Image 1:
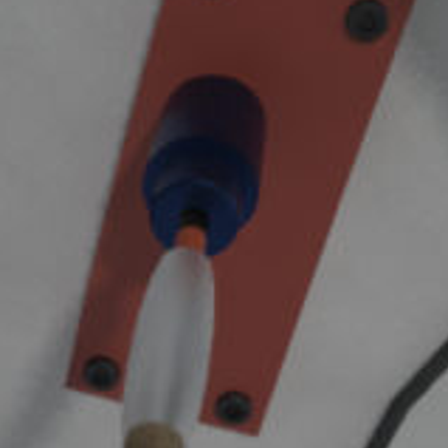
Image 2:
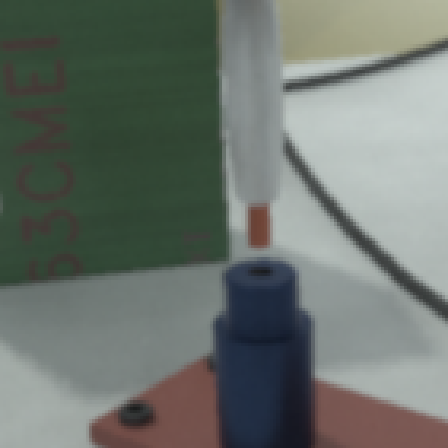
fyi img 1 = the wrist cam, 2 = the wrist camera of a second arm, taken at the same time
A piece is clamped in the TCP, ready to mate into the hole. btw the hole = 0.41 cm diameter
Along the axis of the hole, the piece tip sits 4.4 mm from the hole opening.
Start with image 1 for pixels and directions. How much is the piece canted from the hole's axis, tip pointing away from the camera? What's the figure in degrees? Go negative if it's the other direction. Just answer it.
0
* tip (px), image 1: (191, 239)
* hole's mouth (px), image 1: (194, 221)
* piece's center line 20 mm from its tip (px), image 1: (174, 332)
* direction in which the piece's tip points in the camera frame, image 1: [-0.12, -0.49, 0.86]
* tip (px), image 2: (259, 244)
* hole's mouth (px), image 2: (260, 271)
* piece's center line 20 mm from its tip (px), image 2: (254, 113)
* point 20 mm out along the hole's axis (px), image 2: (255, 142)
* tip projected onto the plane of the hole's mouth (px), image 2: (260, 271)
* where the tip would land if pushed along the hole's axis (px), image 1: (194, 221)

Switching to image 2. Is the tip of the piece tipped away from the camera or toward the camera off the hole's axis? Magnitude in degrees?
0 degrees
